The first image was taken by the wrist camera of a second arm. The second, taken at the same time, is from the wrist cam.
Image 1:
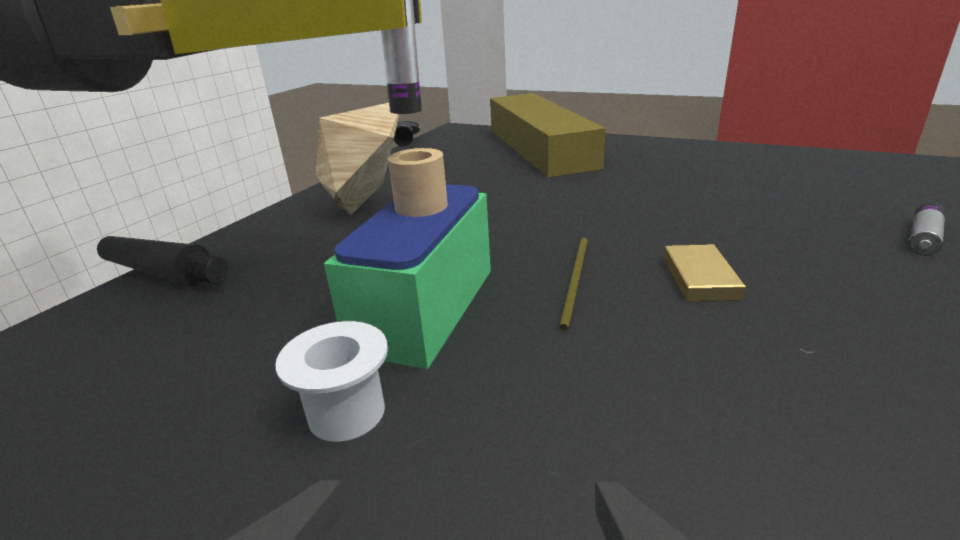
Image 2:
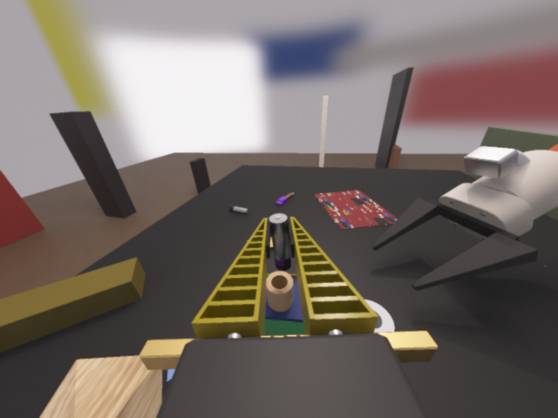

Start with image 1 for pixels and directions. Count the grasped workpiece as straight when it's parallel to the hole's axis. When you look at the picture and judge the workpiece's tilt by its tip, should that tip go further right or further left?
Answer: The tip should go further right.
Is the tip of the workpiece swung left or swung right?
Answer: It's swung left.
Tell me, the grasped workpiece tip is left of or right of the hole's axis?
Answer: left
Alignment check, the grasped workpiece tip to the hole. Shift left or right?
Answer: right
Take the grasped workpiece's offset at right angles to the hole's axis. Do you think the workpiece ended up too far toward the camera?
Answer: Yes
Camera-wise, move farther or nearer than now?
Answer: Farther
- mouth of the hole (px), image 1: (415, 156)
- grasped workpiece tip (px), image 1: (405, 111)
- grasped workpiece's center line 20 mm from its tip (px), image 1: (401, 64)
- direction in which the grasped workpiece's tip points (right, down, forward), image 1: [0.04, 0.90, 0.44]
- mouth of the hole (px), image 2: (279, 281)
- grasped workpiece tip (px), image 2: (283, 265)
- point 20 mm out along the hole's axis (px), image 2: (278, 266)
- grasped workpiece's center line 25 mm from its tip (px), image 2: (280, 243)
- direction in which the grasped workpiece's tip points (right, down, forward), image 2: [0.11, 0.89, 0.45]
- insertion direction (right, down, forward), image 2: [0.06, 0.89, 0.46]
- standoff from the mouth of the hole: 21.7 mm
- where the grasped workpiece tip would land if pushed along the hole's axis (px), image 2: (284, 281)
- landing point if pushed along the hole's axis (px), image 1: (411, 158)
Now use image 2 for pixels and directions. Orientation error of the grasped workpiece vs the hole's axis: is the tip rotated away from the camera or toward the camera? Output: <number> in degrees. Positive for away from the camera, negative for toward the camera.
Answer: -1
